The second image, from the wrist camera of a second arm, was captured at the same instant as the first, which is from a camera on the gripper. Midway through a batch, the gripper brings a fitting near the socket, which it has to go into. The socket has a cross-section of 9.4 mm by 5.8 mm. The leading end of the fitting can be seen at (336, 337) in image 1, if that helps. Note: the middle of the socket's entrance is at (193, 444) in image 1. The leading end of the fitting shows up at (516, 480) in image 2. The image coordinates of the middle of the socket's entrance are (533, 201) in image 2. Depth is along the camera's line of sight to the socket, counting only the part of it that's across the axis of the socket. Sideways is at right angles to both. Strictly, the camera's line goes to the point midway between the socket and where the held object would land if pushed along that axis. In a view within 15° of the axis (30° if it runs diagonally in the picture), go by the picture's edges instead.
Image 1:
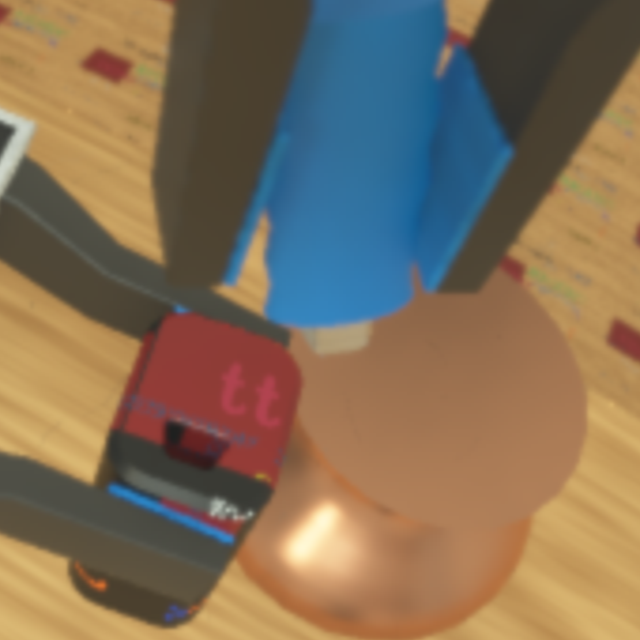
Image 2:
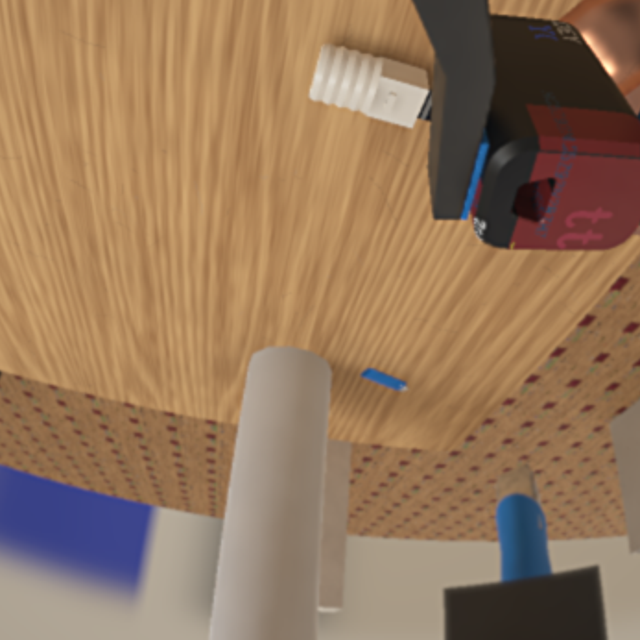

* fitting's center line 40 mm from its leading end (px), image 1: (354, 21)
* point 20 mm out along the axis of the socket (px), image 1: (228, 361)
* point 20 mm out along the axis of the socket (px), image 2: (564, 308)
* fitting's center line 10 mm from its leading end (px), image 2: (524, 553)
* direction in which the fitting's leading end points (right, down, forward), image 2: [0.09, -0.55, 0.83]
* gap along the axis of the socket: 40 mm
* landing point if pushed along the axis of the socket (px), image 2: (477, 238)
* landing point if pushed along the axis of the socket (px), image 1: (239, 512)

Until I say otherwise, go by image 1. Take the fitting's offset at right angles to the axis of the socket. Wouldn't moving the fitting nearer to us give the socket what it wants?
No

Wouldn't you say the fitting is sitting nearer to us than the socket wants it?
Yes

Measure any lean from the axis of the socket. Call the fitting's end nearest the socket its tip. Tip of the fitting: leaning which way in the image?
Right

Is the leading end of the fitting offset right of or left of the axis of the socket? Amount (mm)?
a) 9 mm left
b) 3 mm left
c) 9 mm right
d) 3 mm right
c

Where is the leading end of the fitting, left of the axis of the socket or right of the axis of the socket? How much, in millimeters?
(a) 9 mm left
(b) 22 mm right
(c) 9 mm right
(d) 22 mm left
c

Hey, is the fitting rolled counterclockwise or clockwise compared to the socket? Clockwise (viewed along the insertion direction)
counterclockwise

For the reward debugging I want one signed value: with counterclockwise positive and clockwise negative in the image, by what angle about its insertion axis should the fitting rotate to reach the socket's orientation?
-23°

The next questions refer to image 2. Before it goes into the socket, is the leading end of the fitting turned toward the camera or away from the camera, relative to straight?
away
